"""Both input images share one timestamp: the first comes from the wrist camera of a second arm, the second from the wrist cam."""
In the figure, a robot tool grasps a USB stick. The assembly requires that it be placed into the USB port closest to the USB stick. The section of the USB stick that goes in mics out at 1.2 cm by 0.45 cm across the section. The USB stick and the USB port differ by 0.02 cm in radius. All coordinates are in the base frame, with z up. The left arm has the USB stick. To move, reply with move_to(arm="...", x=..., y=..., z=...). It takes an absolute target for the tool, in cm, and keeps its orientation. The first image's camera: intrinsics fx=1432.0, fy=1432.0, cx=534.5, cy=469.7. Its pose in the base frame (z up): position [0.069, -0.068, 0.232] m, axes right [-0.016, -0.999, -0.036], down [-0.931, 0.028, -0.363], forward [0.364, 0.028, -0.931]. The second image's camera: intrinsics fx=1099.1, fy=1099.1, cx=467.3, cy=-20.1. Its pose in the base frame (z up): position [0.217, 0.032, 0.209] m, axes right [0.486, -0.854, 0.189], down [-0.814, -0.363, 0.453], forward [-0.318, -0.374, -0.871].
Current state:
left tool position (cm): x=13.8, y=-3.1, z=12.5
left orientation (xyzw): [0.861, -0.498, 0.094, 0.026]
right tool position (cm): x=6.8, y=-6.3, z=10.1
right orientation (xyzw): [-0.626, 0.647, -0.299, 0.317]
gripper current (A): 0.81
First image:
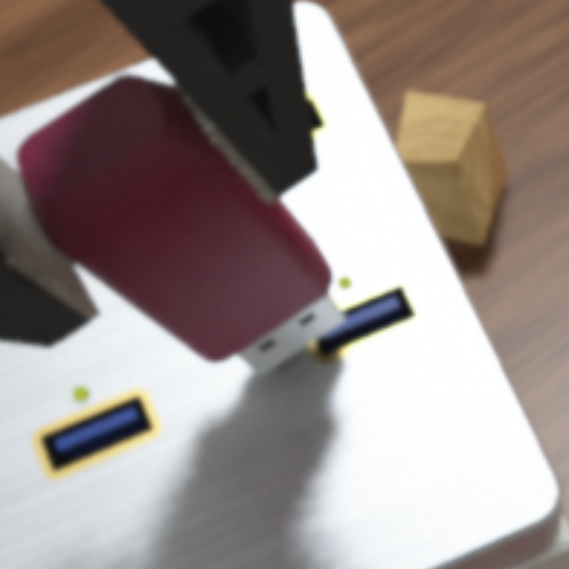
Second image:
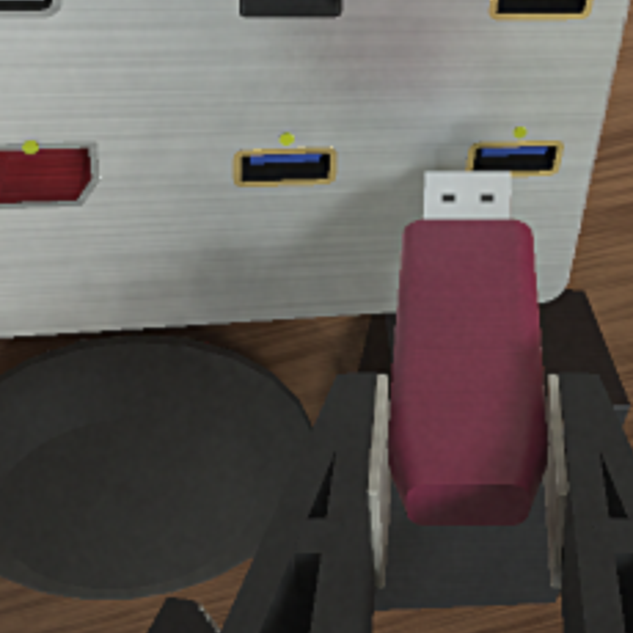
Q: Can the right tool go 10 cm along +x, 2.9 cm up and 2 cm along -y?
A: move_to(arm="right", x=16.8, y=-8.3, z=13.0)
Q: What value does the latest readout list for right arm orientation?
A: [-0.626, 0.647, -0.299, 0.317]
